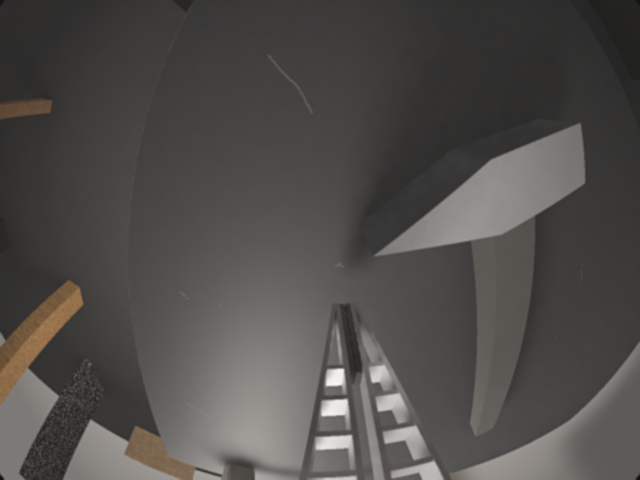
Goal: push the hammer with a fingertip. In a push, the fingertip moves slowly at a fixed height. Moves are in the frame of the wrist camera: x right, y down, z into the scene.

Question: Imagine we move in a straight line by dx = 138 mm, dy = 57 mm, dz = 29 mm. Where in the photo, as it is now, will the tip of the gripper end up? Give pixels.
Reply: (526, 357)

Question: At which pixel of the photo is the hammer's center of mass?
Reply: (510, 227)

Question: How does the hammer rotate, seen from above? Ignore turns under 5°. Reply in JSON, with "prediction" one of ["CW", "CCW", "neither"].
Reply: {"prediction": "CCW"}

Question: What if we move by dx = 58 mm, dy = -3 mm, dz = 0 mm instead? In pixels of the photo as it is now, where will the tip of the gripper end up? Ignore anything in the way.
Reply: (477, 293)

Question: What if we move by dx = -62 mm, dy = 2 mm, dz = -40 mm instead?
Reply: (124, 344)

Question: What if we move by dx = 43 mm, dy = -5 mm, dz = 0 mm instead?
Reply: (448, 291)

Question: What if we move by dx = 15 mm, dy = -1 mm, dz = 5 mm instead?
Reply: (381, 302)
